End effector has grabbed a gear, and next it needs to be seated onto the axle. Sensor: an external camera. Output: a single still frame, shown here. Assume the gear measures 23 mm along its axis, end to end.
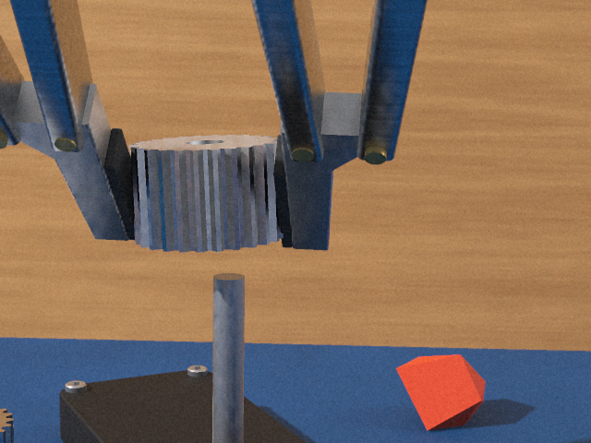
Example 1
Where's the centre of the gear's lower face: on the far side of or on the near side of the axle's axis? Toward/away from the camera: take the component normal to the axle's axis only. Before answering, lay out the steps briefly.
Leading end at (210, 237), axle at (229, 276)
Gap along the axis ≈ 11.3 mm
Pushed straight on, it lands at (210, 283)
Its miss has a component of 6.7 px to the near side
Scale that way ≈ 0.93 px/mm
Offset = 6.7 / 0.93 = 7.2 mm
Answer: Near side
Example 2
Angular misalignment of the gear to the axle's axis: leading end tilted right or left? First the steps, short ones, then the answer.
Leading end at (210, 237)
20 mm back along its center line: (206, 155)
If it were straight, that would be at (210, 155)
The difference has a component of 4.2 px left
At about 4.19 px/mm, that's 4.2 / 4.19 = 1.0 mm
Its tail end leans asin(1.0 / 20) = 3° that way, so its leading end points right
Answer: Right
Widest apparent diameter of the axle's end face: 32 px
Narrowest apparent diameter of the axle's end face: 7 px
